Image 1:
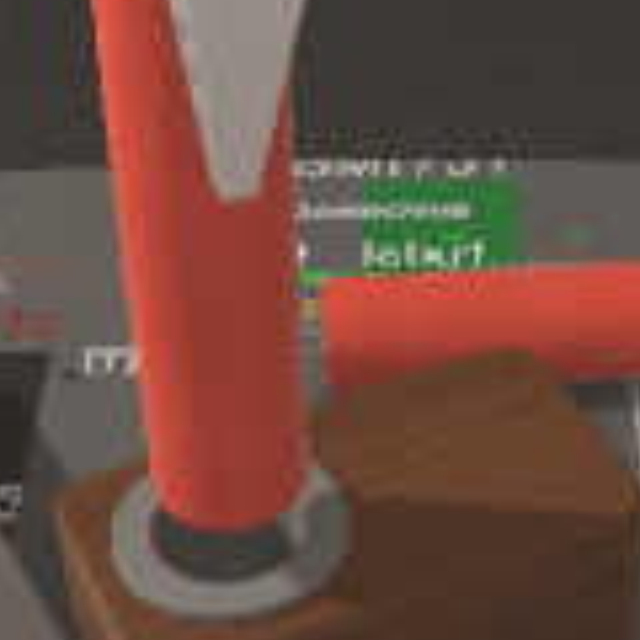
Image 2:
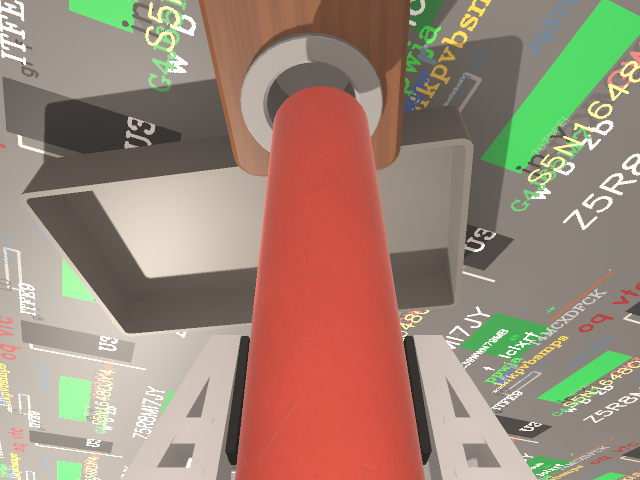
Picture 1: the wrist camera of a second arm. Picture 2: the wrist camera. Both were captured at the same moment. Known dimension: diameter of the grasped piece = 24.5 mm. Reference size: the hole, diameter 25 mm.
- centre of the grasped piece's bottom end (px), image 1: (231, 474)
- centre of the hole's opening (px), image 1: (230, 524)
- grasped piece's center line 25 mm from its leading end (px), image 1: (219, 351)
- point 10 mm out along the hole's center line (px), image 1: (224, 478)
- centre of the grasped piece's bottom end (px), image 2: (320, 130)
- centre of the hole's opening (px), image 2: (311, 107)
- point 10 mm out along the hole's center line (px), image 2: (311, 127)
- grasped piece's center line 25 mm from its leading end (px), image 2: (322, 192)
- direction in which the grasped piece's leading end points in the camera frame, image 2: [-0.01, -0.70, 0.71]
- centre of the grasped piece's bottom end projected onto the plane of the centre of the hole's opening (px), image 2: (320, 105)
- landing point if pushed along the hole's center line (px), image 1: (238, 532)
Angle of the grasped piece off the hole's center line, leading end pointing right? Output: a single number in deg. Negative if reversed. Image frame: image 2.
-1
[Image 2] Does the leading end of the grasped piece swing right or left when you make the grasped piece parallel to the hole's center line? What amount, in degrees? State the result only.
1° right
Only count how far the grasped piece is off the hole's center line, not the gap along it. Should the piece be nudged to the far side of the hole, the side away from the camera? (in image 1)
Yes
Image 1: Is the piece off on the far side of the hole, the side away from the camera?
No
